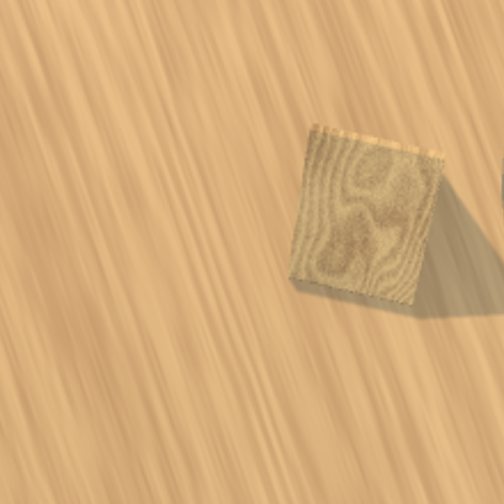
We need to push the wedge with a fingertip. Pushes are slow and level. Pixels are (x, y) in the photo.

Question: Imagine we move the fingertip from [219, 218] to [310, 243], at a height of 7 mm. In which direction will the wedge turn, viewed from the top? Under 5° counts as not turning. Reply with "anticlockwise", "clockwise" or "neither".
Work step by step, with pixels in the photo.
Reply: In the photo, it goes mostly right.
The center of mass is at [368, 201].
The push's line passes below the center of mass.
Pushing right, below the center of mass, turns it counterclockwise.
Answer: anticlockwise
